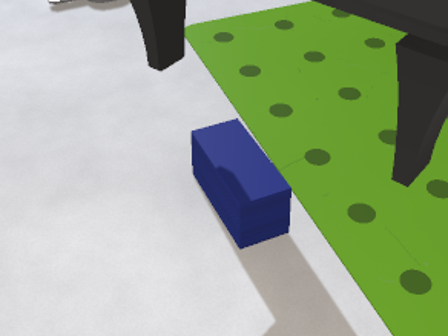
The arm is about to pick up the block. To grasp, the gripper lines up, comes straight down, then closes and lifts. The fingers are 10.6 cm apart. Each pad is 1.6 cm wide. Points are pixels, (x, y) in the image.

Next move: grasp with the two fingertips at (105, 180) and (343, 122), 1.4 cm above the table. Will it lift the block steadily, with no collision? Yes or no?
Yes
